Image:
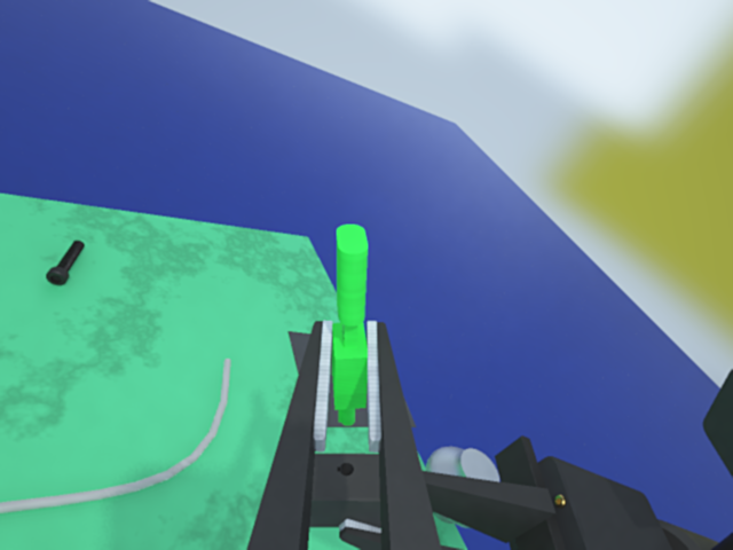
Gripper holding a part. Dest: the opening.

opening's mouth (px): (346, 469)
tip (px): (347, 420)
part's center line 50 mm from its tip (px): (350, 281)
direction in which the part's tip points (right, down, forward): [-0.04, 0.80, 0.60]
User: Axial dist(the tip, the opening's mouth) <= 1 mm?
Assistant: no
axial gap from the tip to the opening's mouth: 29.4 mm
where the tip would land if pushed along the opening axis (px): (346, 476)
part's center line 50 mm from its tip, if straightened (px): (350, 281)
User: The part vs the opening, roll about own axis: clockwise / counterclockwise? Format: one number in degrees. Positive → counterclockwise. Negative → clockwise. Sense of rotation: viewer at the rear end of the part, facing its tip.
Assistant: 6
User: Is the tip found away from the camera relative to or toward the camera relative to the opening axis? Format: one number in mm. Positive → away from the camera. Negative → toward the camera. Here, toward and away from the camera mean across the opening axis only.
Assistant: -2.7
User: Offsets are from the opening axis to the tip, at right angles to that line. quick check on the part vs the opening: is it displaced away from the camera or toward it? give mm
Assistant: toward the camera, 2.7 mm
